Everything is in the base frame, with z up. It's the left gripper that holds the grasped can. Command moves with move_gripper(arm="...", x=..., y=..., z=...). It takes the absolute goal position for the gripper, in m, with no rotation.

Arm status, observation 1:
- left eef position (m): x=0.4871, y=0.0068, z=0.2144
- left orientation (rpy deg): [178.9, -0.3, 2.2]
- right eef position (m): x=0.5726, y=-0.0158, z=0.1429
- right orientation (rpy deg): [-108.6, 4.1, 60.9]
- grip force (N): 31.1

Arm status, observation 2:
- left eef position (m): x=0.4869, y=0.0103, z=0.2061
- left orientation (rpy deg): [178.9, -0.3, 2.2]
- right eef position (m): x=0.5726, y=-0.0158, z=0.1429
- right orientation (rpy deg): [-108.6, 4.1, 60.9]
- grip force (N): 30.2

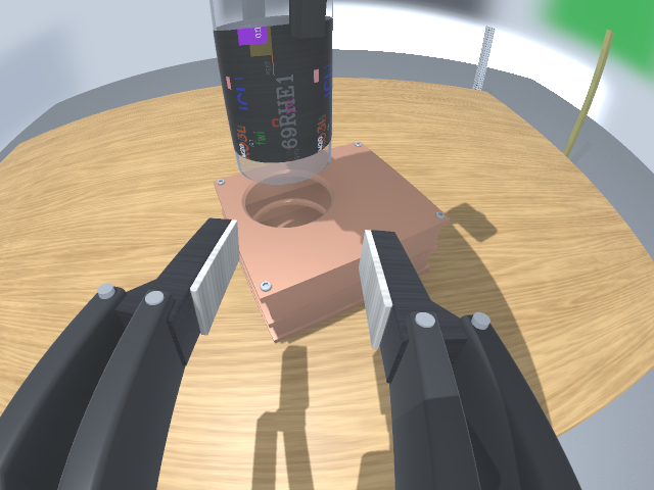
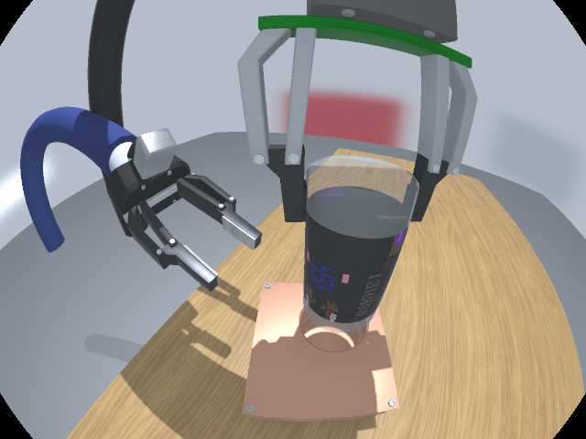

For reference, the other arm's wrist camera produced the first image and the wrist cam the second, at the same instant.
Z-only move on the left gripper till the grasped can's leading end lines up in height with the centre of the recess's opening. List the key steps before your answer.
Now at x=0.4869, y=0.0103, z=0.2061
Move by x=0.0000, y=0.0000, z=-0.0299
x: 0.4869 + 0.0000 = 0.4869
y: 0.0103 + 0.0000 = 0.0103
z: 0.2061 - 0.0299 = 0.1762
Answer: move_gripper(arm="left", x=0.4869, y=0.0103, z=0.1762)
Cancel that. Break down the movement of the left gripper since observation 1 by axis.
x=-0.0002, y=0.0035, z=-0.0083
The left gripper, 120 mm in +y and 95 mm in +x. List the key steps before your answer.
Now at x=0.4869, y=0.0103, z=0.2061
Move by x=0.0950, y=0.1200, z=0.0000
x: 0.4869 + 0.0950 = 0.5819
y: 0.0103 + 0.1200 = 0.1303
z: 0.2061 + 0.0000 = 0.2061
Answer: move_gripper(arm="left", x=0.5819, y=0.1303, z=0.2061)
